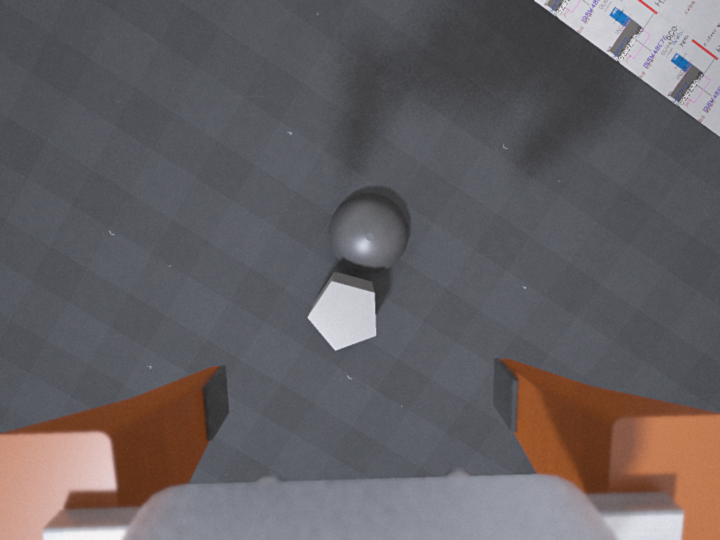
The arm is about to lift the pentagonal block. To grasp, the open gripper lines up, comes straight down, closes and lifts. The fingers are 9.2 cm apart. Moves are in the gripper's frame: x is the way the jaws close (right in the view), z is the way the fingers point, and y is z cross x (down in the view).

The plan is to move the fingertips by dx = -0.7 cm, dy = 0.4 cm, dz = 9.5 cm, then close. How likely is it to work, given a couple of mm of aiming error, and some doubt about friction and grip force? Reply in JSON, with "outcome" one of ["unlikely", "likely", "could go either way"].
{"outcome": "unlikely"}

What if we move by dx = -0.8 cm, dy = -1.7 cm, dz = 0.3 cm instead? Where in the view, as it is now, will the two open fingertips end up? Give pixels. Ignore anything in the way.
(204, 339) and (468, 332)

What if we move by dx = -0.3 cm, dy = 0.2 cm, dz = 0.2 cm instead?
(220, 392) and (481, 384)

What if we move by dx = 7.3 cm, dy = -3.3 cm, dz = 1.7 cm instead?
(431, 280) and (677, 273)

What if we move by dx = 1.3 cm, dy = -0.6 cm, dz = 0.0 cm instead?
(264, 372) and (531, 365)

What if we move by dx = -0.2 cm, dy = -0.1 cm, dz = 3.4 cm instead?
(246, 352) and (463, 346)

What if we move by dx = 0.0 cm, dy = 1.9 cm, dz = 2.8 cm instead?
(250, 404) and (471, 397)

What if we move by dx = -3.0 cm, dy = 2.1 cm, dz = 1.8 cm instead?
(168, 422) and (402, 416)
